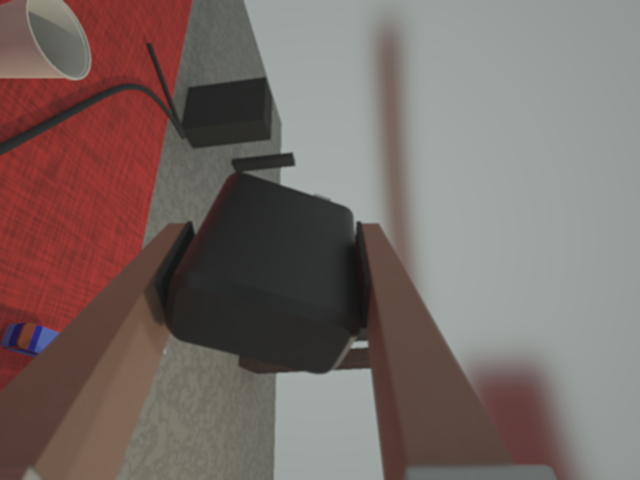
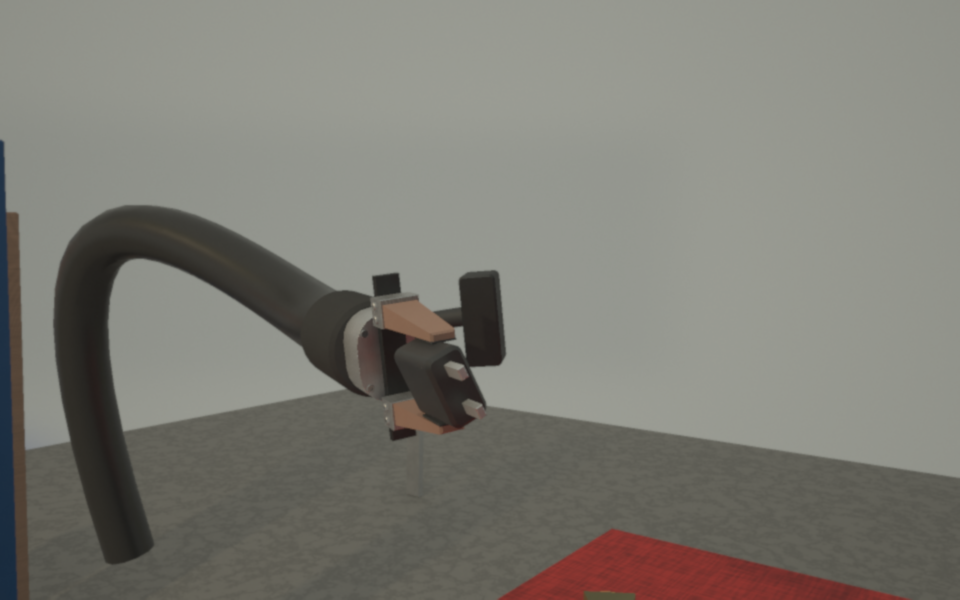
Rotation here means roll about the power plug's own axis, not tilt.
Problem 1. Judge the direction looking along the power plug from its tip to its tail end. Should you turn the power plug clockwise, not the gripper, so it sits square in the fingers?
yes
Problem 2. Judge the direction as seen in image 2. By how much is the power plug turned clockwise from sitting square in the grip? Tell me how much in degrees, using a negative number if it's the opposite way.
-19
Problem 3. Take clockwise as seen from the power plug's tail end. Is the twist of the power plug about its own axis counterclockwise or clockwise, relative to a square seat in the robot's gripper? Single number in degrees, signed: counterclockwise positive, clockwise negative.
-19
